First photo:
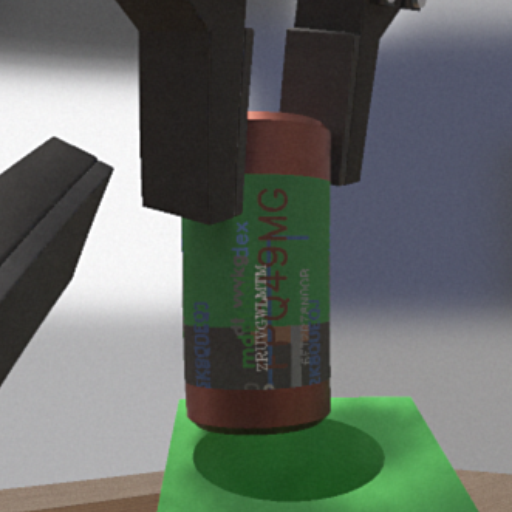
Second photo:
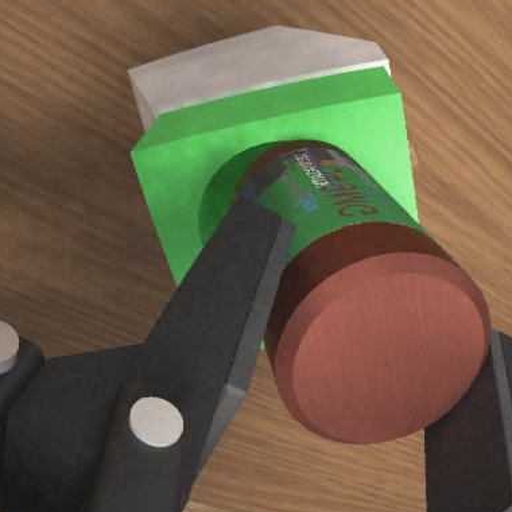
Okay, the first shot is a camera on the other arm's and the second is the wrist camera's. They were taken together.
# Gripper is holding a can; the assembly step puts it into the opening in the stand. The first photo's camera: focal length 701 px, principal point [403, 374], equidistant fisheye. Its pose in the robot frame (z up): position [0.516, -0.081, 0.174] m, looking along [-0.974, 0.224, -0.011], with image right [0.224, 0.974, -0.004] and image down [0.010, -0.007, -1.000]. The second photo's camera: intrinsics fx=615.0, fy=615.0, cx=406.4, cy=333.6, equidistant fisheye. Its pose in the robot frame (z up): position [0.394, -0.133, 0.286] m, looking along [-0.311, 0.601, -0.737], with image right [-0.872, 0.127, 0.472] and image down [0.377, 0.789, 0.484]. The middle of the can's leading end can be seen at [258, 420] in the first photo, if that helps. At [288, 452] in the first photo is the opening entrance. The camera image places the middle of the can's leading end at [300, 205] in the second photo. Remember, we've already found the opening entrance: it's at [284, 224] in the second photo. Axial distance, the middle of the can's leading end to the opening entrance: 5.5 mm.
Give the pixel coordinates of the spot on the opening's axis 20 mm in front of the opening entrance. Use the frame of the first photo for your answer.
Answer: [289, 365]
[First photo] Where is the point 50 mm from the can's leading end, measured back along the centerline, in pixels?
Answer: [255, 189]
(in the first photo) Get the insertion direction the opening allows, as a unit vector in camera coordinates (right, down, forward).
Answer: [-0.07, 0.94, 0.34]
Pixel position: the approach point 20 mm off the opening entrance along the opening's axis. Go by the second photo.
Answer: [283, 265]
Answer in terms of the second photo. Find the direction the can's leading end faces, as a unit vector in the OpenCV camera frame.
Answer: [-0.34, -0.51, 0.79]
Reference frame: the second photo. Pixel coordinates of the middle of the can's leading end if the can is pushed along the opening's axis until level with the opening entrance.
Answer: [300, 196]
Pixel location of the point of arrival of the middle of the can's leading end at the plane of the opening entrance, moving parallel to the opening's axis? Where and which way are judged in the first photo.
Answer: [259, 443]
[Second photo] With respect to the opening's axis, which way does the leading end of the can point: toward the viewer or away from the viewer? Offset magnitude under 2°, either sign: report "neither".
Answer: Away
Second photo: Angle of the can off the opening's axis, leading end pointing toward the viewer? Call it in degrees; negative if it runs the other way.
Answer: -4
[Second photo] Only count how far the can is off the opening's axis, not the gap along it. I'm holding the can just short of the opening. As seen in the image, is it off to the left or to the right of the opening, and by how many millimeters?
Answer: To the right, 3.4 mm
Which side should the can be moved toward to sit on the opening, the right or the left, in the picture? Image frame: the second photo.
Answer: left
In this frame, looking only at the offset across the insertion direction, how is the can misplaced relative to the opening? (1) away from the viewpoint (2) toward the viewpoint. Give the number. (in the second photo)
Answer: 2
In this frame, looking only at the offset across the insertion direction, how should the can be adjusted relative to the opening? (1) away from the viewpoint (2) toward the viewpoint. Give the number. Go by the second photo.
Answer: 1
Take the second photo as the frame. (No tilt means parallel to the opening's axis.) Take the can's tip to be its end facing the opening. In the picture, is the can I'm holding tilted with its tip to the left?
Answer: Yes
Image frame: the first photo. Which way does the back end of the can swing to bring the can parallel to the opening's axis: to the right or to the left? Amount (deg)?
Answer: Right, 2°
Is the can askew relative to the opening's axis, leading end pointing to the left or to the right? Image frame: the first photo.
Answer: Right
